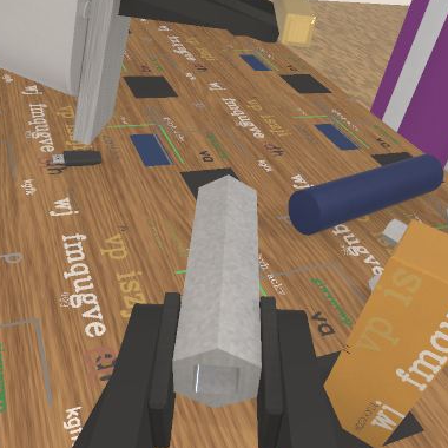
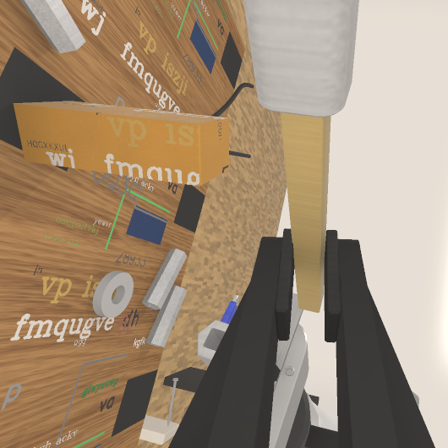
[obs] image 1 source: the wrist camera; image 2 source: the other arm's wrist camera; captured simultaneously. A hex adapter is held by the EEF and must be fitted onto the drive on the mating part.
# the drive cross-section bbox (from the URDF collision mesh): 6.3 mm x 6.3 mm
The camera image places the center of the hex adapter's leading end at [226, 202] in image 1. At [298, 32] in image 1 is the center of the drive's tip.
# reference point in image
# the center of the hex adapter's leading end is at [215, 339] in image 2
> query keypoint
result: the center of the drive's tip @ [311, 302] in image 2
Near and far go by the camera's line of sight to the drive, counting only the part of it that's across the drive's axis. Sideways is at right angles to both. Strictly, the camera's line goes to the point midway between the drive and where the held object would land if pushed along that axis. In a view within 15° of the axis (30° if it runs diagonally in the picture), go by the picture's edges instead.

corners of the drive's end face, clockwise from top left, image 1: [289, 18], [313, 21], [307, 46], [284, 43]
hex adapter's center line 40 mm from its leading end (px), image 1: [218, 340]
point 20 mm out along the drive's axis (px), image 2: [311, 326]
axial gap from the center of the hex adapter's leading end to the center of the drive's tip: 21.7 mm
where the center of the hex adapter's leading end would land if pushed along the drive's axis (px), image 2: [199, 314]
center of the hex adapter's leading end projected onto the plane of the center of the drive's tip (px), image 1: [228, 153]
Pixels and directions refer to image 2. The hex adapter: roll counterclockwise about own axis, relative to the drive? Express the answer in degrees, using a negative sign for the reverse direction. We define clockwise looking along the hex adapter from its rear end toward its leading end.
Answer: +4
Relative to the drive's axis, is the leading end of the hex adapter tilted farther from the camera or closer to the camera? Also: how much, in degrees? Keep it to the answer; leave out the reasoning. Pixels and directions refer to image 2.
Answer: farther, 2°
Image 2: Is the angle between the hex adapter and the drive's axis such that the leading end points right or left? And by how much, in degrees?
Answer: left, 1°
